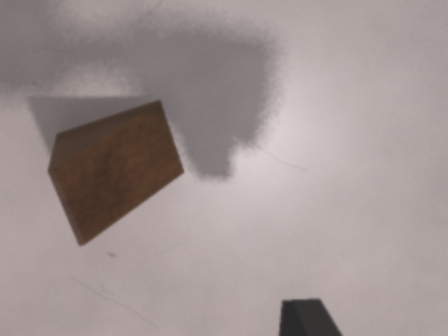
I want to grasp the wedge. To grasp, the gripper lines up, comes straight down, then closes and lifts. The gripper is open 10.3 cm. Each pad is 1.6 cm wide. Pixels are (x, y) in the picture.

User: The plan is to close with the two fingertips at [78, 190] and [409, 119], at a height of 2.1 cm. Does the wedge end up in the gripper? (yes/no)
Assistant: no
